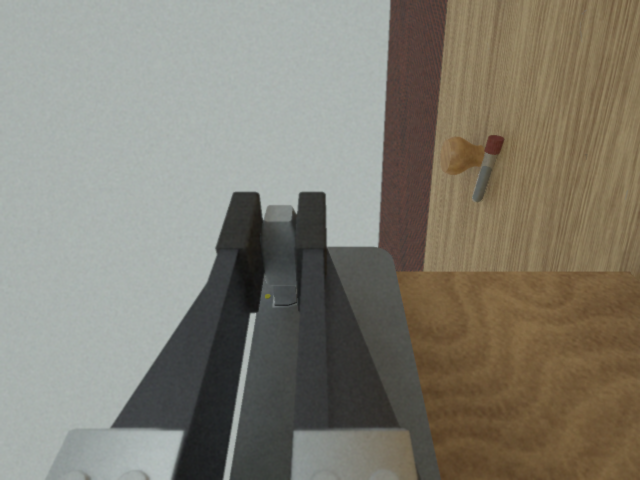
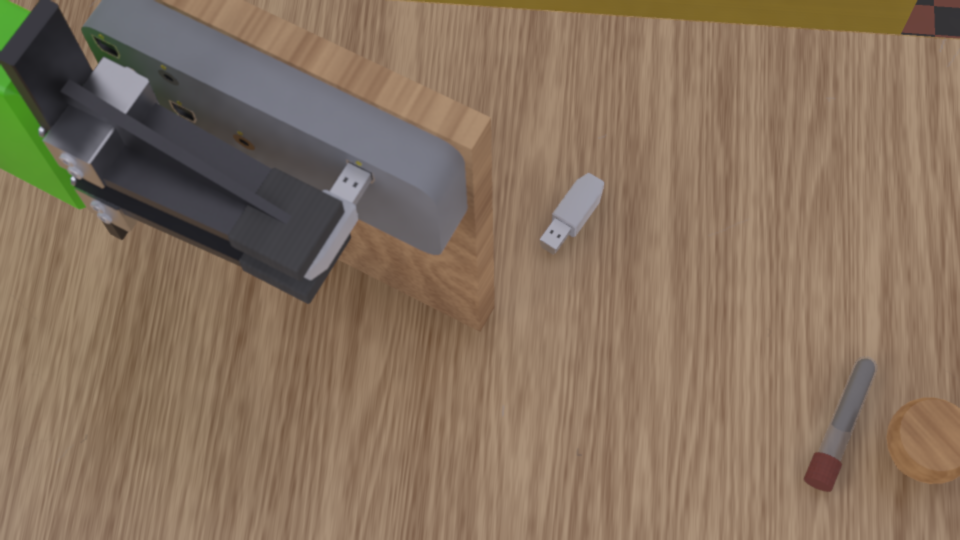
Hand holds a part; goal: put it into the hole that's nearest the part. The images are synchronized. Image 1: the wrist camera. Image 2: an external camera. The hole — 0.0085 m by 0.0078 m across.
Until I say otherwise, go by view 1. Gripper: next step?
It's lined up and straight, so slide it straight in.
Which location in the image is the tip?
(286, 296)
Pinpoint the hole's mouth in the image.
(286, 296)
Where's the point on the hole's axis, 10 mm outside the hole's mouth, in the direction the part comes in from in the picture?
(284, 277)
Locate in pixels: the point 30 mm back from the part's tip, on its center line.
(280, 231)
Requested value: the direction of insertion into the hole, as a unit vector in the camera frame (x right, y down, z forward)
[0.00, 0.76, 0.65]
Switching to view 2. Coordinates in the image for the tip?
(360, 172)
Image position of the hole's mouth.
(361, 172)
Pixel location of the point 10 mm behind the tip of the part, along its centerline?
(344, 198)
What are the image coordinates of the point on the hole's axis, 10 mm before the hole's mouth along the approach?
(344, 198)
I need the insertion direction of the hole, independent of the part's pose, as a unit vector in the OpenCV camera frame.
[0.48, -0.82, 0.32]
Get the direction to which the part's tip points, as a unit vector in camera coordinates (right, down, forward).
[0.48, -0.82, 0.32]
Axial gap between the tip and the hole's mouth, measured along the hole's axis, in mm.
0 mm
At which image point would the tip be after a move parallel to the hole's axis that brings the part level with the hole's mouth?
(361, 172)
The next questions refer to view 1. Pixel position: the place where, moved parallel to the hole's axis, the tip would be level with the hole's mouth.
(286, 296)
